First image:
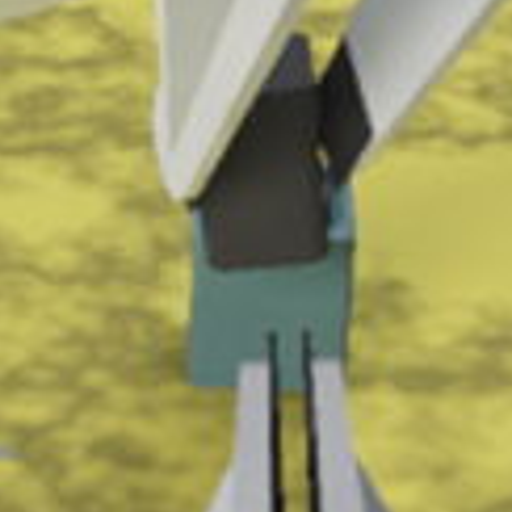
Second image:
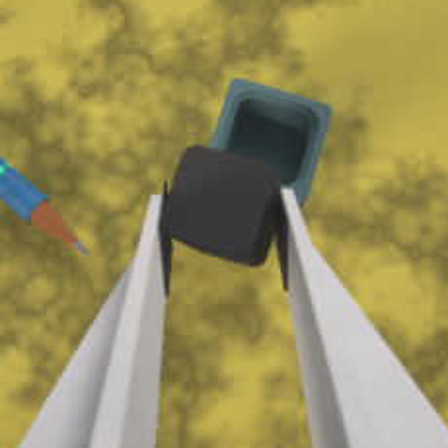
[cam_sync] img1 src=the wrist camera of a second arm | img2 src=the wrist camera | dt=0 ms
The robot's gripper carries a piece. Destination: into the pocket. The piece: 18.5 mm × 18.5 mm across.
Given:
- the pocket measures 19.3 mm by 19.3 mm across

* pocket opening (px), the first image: (273,196)
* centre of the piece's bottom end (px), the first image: (267,234)
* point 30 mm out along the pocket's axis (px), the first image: (281,24)
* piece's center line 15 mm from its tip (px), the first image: (257,148)
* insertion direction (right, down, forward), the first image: [-0.05, 0.83, 0.56]
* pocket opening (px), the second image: (268,139)
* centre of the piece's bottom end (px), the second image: (236,221)
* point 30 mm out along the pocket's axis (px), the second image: (278,99)
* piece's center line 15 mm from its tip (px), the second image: (227,211)
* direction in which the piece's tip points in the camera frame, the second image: [0.15, 0.20, 0.97]
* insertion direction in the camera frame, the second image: [0.00, 0.20, 0.98]
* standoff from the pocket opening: 6 mm
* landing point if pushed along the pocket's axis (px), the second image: (236,224)
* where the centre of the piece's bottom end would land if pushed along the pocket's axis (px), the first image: (266,266)
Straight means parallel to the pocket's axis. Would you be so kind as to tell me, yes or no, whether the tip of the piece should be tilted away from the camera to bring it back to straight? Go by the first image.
No
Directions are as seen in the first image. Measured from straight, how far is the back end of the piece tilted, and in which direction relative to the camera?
2.8°, toward the camera
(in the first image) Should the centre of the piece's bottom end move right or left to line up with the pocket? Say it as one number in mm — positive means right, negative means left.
1
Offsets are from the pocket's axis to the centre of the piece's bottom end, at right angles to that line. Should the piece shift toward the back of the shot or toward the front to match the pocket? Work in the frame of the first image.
Toward the back
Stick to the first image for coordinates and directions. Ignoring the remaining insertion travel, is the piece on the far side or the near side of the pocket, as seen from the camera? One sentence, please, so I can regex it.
It is on the near side.
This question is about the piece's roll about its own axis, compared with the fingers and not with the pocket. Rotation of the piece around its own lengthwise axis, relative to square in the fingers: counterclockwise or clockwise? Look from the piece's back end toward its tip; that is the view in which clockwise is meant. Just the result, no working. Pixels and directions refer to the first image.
clockwise
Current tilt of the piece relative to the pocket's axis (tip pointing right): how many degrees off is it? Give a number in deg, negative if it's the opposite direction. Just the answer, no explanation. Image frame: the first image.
8.0
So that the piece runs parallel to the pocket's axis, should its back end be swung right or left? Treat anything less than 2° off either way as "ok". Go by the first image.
right
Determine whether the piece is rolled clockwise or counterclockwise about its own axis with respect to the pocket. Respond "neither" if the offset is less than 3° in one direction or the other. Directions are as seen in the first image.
neither
